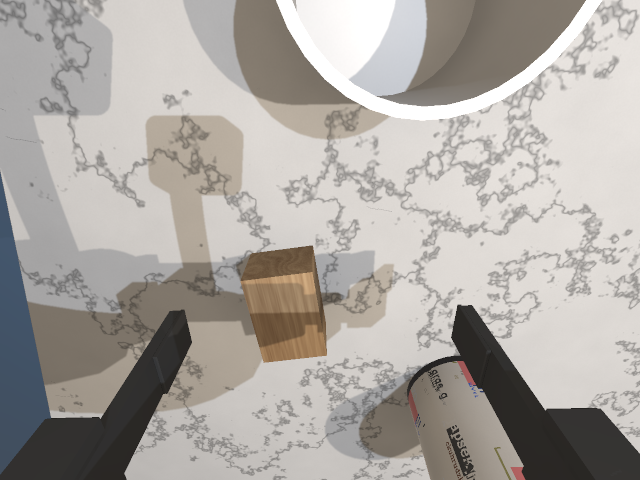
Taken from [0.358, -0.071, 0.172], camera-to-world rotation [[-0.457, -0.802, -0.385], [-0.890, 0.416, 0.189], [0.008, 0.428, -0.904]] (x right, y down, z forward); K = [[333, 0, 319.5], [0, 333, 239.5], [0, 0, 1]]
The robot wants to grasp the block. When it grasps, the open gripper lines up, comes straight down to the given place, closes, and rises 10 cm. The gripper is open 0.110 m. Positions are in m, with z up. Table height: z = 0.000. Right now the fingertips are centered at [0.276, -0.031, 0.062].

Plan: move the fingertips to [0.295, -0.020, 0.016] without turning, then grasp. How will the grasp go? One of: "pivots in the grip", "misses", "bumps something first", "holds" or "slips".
slips

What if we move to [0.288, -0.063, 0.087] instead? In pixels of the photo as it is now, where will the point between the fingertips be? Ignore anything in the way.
[393, 312]

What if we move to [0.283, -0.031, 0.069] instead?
[314, 322]

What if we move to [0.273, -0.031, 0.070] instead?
[325, 342]
